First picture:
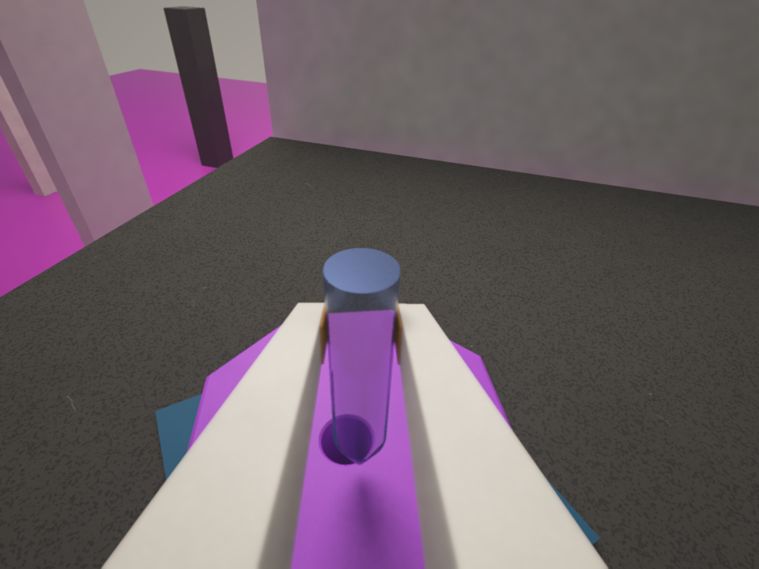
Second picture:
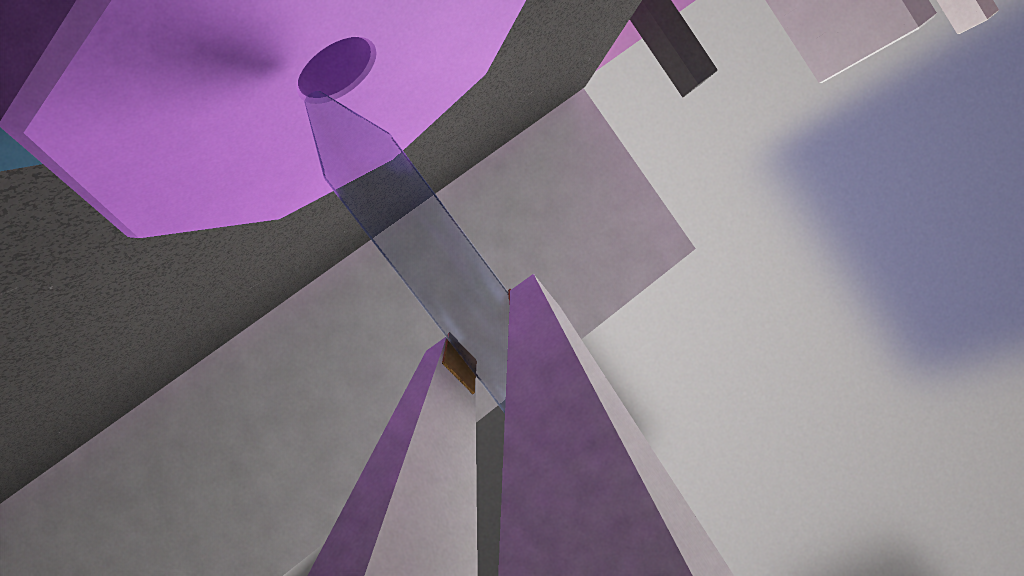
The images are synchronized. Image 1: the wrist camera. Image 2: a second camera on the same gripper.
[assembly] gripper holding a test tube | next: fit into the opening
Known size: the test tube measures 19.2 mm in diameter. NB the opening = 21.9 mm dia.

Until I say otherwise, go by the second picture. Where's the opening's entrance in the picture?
(338, 72)

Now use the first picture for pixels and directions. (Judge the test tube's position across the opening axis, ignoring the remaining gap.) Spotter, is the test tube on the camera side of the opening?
Yes

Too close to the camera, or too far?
Too close.

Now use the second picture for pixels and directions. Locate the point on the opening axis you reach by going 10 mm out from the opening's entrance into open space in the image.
(361, 103)

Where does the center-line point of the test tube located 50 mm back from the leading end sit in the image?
(440, 265)

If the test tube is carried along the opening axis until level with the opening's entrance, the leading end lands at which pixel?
(293, 72)

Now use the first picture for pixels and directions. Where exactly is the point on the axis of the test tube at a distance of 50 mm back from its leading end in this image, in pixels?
(360, 375)

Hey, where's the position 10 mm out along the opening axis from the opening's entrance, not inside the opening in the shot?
(346, 425)

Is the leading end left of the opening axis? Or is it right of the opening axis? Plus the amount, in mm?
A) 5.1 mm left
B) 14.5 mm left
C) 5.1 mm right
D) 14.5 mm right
C

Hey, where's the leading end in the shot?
(359, 458)

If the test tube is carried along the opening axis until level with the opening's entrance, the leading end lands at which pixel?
(359, 468)

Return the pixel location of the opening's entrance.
(346, 438)

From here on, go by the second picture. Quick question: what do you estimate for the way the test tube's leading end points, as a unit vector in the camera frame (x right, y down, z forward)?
[-0.60, -0.80, -0.08]

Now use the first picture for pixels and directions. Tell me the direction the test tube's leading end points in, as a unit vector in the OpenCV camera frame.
[-0.04, 0.79, 0.61]

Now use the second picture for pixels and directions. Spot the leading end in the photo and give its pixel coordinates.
(313, 97)

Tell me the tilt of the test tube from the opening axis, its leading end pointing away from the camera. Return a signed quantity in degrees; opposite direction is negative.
0
